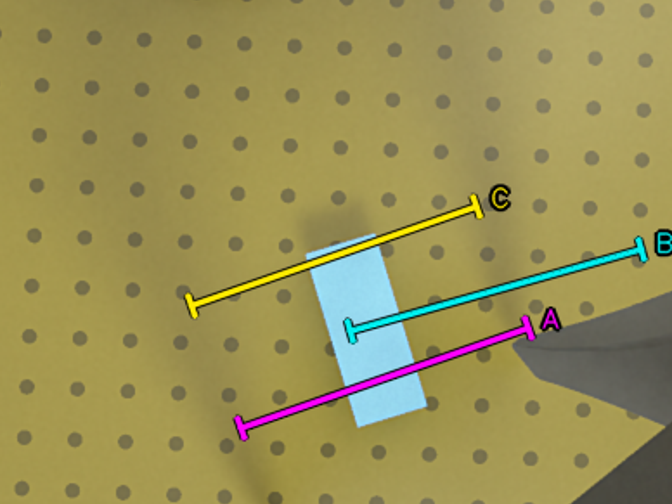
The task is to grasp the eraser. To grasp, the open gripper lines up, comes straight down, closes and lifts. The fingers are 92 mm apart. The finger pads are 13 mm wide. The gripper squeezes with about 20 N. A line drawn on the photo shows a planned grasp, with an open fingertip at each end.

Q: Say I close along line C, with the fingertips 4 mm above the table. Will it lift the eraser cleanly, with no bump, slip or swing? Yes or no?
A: Yes
